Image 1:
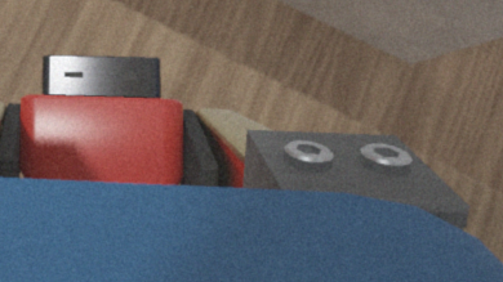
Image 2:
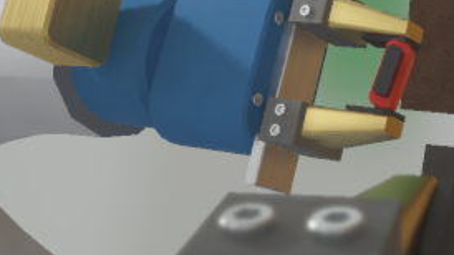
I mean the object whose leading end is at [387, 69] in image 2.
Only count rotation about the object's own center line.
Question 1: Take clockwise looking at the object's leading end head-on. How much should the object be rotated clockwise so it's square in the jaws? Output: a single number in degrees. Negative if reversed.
-7

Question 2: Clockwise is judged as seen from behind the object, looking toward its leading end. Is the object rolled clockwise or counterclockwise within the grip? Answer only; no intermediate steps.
Counterclockwise

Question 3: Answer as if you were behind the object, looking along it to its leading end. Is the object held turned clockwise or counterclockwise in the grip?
Counterclockwise
